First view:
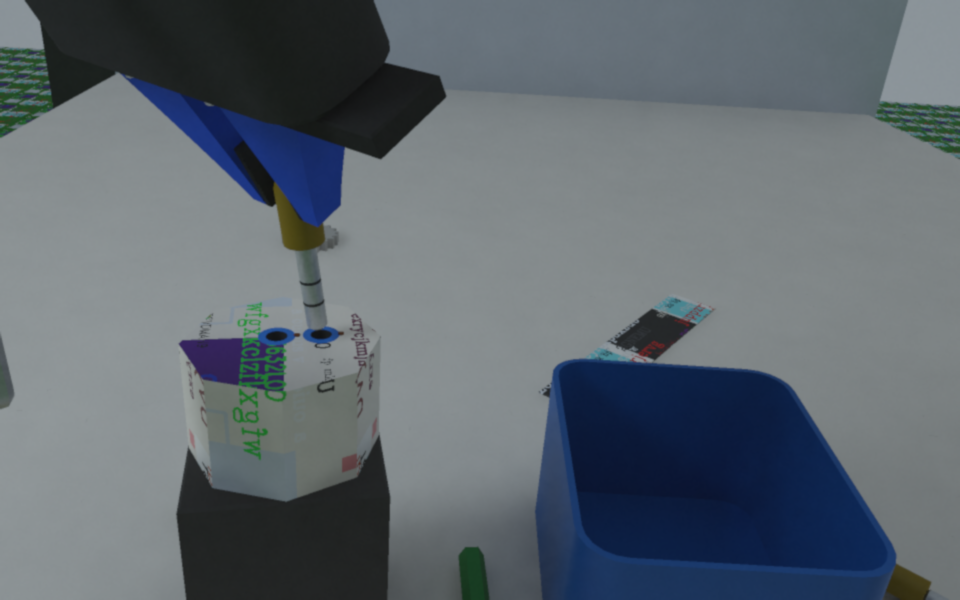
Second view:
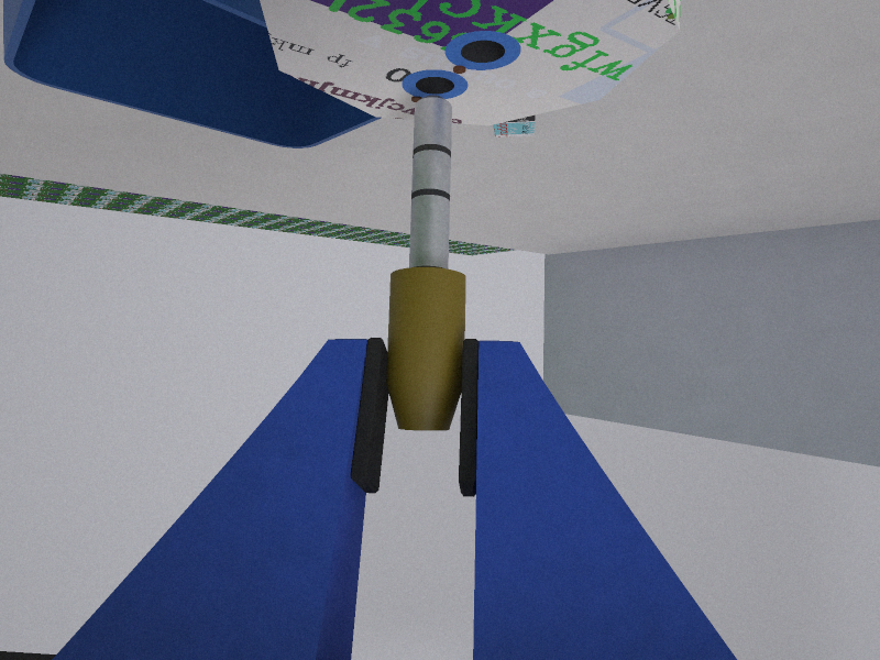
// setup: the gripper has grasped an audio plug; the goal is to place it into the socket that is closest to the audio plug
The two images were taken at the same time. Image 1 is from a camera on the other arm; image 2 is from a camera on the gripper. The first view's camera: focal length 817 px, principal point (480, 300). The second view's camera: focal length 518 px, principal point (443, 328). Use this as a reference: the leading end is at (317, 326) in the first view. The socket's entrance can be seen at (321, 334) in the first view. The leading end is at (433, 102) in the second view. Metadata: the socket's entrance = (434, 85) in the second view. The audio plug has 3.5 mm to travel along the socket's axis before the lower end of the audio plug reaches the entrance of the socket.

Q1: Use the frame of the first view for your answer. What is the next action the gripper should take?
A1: Swing the audio plug's tail end 6.5° to the right and 5.6° further from the camera, pivoting on its leading end. Shift the audio plug 1.0 mm to the right and 0.9 mm further from the camera. Then slide it straight in.
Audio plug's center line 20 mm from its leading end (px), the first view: (308, 270)
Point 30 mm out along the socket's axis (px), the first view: (319, 245)
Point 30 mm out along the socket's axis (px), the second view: (433, 261)
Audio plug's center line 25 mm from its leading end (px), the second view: (429, 246)
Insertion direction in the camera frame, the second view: [0.01, -1.00, -0.02]
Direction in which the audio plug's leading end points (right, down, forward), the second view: [0.03, -0.99, 0.13]
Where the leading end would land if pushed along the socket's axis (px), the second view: (433, 81)
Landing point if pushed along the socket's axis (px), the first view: (317, 336)
